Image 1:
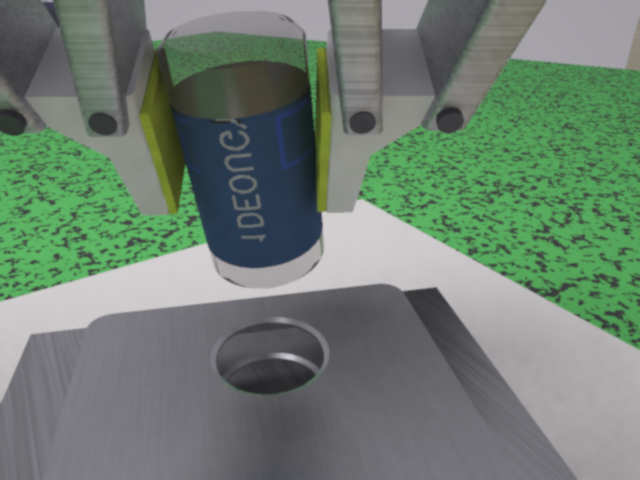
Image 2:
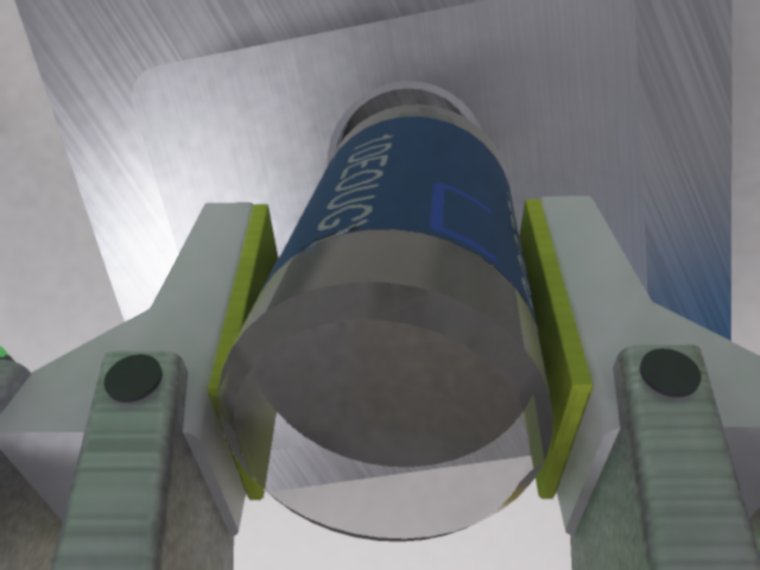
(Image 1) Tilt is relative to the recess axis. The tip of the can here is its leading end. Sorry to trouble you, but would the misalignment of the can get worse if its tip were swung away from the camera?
Yes
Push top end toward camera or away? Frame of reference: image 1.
away
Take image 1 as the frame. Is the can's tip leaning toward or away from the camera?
It's leaning away from the camera.
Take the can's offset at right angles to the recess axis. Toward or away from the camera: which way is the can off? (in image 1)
Away from the camera
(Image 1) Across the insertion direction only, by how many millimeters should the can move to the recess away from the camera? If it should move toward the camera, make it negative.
-0.6 mm
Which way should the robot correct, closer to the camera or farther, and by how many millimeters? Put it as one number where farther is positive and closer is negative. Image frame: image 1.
-0.6 mm
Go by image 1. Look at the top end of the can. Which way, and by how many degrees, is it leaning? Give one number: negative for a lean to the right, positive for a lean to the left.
+6°
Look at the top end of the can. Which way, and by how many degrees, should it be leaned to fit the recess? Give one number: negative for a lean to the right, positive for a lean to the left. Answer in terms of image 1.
-6°
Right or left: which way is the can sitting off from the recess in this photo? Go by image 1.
right
